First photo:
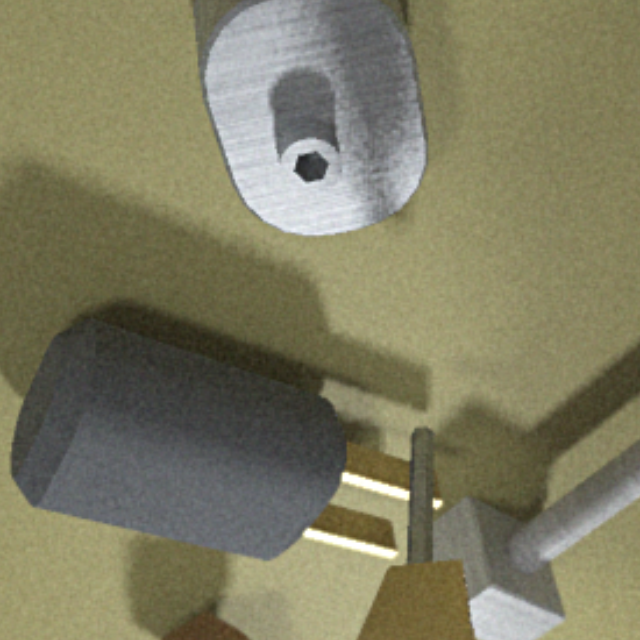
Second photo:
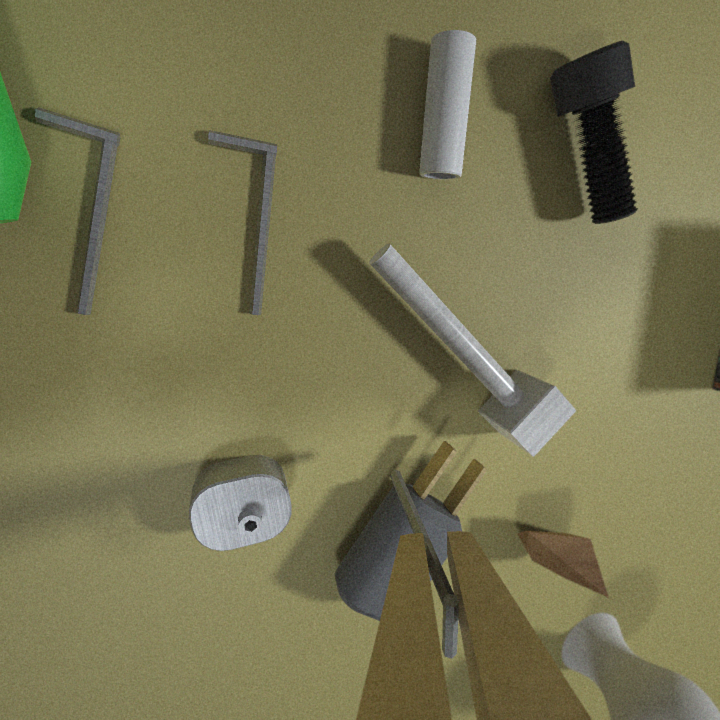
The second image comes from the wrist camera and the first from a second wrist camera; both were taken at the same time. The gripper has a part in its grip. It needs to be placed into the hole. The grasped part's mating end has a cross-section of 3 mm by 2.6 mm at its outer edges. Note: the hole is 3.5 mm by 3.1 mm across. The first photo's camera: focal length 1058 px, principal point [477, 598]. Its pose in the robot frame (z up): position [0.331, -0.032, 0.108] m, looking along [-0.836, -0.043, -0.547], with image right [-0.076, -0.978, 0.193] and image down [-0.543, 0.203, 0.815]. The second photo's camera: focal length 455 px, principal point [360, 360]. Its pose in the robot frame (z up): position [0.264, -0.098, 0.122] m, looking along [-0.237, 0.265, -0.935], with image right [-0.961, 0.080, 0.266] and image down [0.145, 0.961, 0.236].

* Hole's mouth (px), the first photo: [311, 167]
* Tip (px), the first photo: [422, 433]
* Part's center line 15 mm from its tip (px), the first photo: [420, 521]
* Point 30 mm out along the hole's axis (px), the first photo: [351, 387]
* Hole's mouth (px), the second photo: [250, 526]
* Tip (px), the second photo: [394, 473]
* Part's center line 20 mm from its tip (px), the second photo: [418, 528]
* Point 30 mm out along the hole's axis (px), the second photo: [256, 615]
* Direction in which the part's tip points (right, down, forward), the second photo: [-0.20, -0.41, 0.89]
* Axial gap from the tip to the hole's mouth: 0.0004 m
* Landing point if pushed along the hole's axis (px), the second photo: [394, 473]
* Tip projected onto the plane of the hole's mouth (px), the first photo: [422, 431]

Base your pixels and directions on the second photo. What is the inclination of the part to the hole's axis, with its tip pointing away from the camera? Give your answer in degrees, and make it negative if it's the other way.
-9

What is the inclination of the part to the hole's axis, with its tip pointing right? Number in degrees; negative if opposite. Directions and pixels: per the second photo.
6

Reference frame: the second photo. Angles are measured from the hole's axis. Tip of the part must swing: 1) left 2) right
1
